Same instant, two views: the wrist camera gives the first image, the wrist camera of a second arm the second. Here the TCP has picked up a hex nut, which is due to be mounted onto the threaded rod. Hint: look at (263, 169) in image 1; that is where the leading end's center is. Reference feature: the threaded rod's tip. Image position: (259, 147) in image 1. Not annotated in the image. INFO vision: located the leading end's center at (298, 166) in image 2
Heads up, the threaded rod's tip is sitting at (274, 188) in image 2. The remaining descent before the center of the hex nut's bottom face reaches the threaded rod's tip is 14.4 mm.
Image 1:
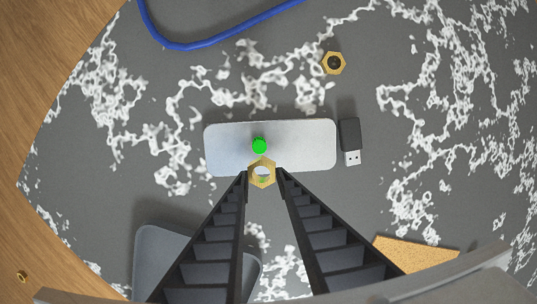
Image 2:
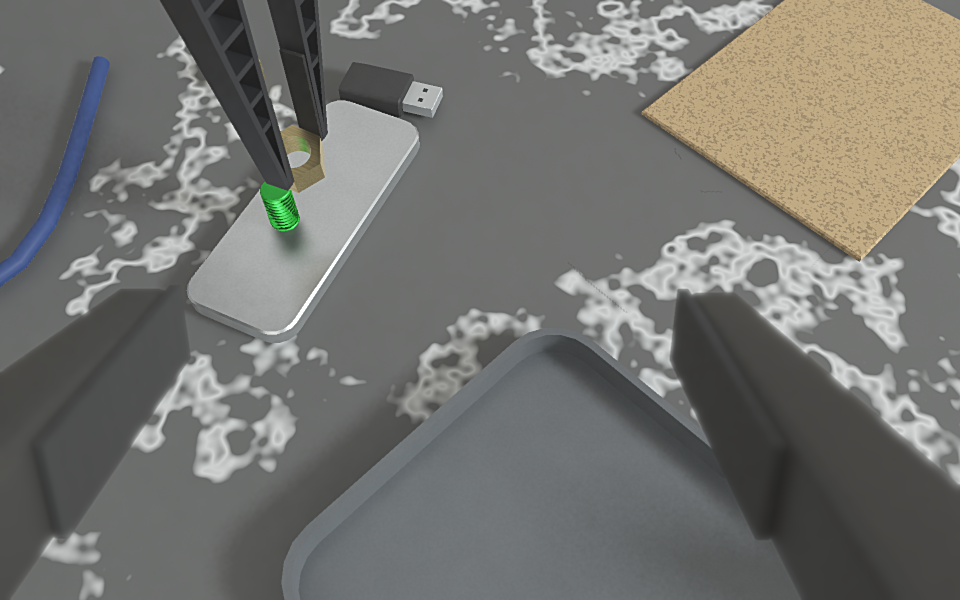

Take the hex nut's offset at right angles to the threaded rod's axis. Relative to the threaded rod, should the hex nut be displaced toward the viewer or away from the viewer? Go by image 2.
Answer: Away from the viewer
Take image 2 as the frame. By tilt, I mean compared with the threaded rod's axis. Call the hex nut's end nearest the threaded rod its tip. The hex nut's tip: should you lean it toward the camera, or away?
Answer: toward
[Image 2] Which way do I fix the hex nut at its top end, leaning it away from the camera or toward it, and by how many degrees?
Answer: Away from the camera, 11.0°
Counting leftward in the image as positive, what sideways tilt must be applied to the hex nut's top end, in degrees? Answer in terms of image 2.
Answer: -3.1°
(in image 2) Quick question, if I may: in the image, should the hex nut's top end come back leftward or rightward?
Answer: It should come back 3.1° rightward.
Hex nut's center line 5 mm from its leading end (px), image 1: (262, 172)
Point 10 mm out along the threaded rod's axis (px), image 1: (259, 150)
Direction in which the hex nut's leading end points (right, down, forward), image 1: [0.11, -0.31, 0.95]
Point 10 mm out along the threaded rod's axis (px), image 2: (268, 167)
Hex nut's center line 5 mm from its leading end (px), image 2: (294, 158)
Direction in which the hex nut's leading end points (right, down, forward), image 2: [-0.01, 0.35, 0.94]
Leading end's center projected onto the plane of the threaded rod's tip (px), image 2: (306, 196)
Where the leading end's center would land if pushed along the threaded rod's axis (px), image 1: (262, 163)
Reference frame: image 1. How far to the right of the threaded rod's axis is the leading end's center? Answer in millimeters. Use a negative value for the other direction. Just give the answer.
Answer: 1.8
